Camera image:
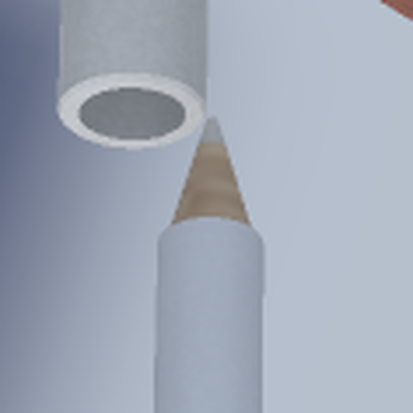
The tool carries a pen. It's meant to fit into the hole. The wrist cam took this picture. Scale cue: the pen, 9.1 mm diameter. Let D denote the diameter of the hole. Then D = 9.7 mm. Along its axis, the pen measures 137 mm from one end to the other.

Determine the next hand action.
Swing the pen's back end 3.5° away from the camera, pivoting on its leading end. Shift the pen 7.1 mm left and 1.4 mm away from the camera. Then slide it straight in.
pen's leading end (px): (212,119)
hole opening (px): (132,114)
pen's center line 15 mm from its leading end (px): (210,267)
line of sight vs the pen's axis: 57.4°
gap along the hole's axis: 1.2 mm
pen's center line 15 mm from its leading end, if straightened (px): (211,272)
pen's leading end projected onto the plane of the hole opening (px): (212,107)
